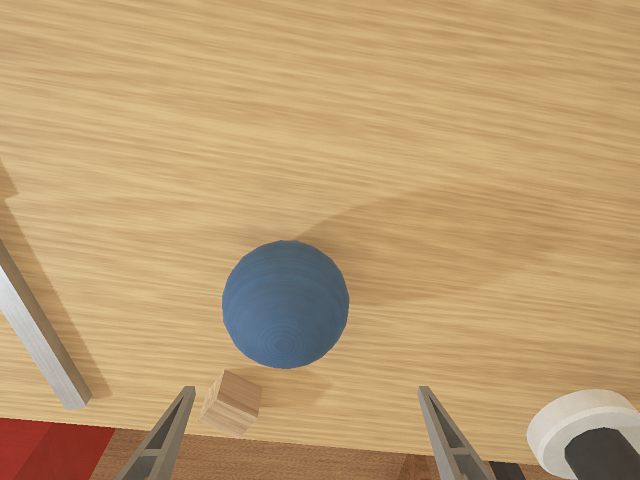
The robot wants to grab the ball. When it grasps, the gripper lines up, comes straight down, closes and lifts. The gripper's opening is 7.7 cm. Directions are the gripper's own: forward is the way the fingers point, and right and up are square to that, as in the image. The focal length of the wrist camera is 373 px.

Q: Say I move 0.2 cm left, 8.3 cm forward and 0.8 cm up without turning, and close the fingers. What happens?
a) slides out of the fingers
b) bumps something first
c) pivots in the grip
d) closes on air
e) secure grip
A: a
